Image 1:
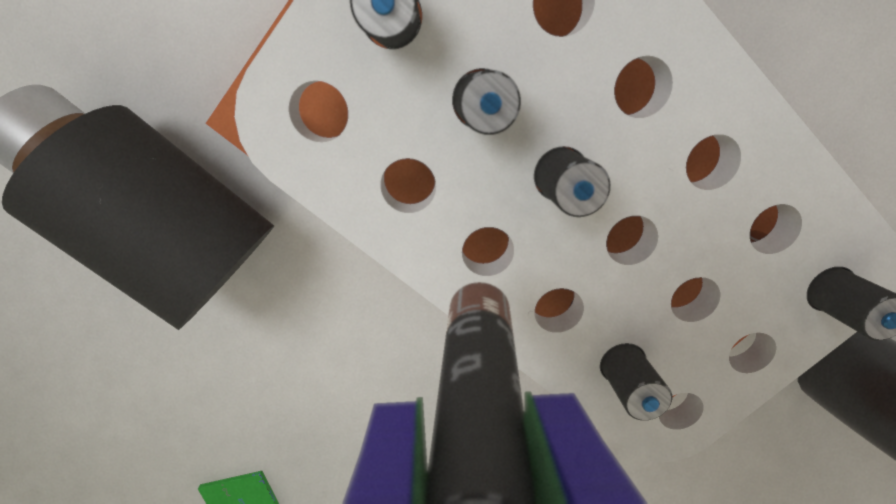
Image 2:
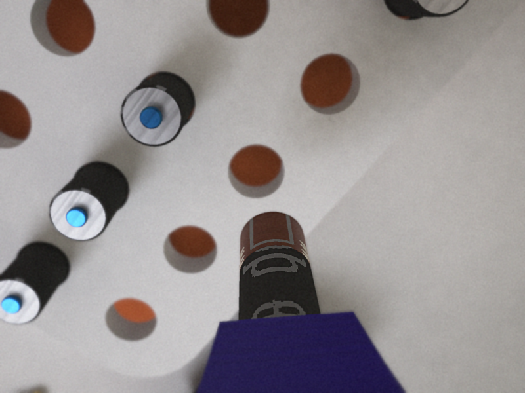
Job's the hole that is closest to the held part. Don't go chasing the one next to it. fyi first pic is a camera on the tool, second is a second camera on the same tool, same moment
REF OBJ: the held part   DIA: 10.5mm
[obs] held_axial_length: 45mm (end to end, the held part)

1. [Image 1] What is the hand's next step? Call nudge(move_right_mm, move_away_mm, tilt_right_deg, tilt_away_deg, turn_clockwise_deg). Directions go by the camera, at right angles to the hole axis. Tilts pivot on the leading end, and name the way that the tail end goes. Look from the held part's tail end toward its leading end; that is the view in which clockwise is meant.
nudge(4.5, -0.7, 5, 2, 0)
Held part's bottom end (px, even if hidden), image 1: x=479, y=308
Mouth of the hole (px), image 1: x=487, y=251
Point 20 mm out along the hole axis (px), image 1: x=500, y=290
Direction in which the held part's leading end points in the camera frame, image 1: [0.06, -0.34, 0.94]
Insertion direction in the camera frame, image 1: [-0.03, -0.35, 0.94]
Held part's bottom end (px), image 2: x=272, y=238
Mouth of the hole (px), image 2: x=256, y=172
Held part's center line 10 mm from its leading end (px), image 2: x=275, y=274
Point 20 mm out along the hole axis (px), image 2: x=259, y=208
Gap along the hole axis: 23.3 mm
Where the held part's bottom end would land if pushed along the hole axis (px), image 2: x=266, y=190
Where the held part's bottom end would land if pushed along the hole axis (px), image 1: x=469, y=260
